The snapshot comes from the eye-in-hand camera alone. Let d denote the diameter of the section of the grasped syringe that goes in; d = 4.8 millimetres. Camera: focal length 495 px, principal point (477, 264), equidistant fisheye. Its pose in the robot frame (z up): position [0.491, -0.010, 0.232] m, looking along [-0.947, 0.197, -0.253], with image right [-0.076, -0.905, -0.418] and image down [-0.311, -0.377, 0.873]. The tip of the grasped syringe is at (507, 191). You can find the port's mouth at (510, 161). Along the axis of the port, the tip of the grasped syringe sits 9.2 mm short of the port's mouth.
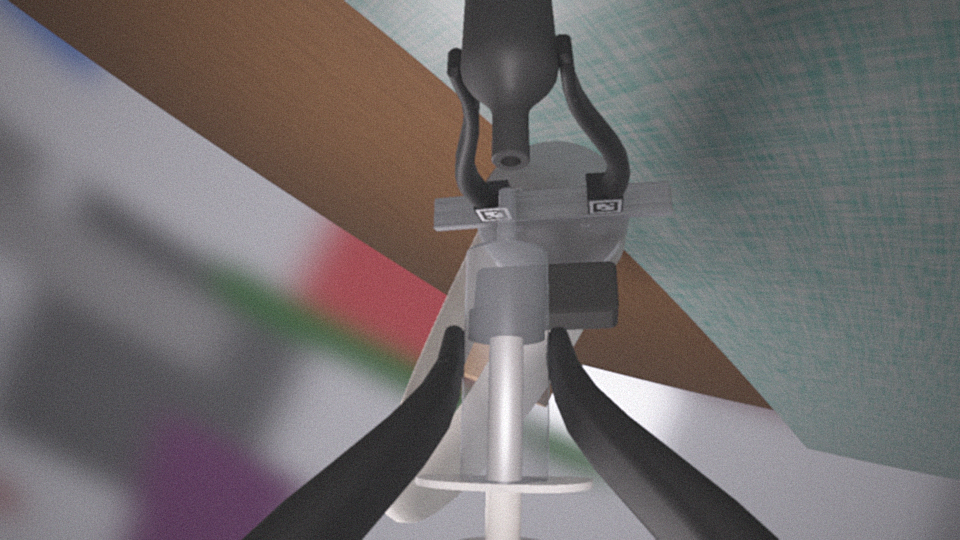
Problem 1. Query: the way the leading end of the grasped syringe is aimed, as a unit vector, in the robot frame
[-0.02, 0.40, -0.92]
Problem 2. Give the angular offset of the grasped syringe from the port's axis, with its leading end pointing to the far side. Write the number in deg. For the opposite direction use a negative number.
0
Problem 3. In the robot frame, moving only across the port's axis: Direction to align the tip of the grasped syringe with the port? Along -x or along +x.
-x
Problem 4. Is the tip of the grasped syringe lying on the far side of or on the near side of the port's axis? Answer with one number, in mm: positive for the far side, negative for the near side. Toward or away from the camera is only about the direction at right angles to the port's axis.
-1
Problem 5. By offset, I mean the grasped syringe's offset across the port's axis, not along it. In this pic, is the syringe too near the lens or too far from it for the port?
Too near
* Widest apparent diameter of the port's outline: 21 px
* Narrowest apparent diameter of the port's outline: 11 px
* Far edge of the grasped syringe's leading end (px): (507, 195)
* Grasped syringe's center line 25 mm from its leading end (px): (506, 289)
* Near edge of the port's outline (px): (510, 156)
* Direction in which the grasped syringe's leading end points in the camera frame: [0.02, -0.94, 0.33]
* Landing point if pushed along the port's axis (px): (507, 159)
